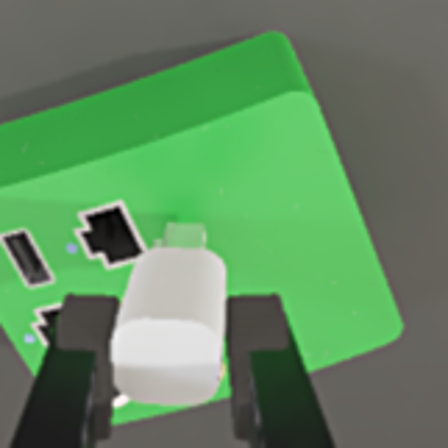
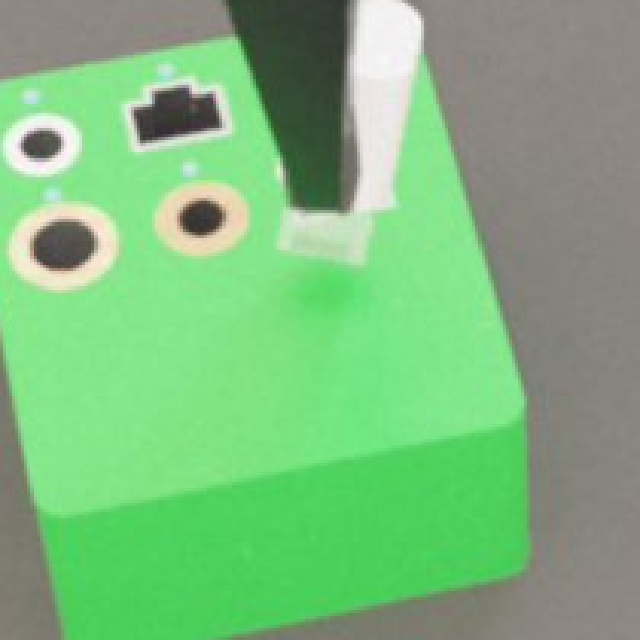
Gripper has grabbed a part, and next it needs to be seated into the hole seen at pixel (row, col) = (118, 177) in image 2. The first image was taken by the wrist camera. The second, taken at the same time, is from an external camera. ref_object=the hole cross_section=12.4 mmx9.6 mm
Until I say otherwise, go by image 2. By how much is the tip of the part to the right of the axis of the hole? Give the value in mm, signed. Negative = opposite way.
17.7
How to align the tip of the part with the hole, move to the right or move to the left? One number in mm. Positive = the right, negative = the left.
-17.7
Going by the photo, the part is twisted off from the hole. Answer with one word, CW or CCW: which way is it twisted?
CW
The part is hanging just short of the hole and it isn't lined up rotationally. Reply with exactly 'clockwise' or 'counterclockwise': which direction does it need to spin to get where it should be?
counterclockwise
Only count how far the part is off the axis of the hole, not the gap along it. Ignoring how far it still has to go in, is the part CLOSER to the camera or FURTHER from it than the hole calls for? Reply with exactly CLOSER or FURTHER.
CLOSER
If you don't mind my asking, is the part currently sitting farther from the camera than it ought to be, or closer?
closer
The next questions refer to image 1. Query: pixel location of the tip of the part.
(185, 251)
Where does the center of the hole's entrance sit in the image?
(68, 329)
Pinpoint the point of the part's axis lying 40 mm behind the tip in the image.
(166, 363)
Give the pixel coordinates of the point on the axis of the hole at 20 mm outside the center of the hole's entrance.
(54, 393)
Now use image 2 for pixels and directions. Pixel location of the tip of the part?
(323, 239)
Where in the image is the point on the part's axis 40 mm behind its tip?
(361, 34)
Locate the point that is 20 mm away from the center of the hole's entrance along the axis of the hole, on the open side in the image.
(163, 23)
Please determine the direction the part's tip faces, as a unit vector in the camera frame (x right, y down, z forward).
[-0.16, 0.61, 0.77]
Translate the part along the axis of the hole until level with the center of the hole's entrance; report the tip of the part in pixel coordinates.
(326, 267)
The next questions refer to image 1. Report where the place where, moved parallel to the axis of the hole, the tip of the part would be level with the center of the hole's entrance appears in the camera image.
(185, 234)
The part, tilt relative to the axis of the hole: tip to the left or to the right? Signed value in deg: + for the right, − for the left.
5
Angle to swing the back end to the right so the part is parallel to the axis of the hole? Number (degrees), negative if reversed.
5
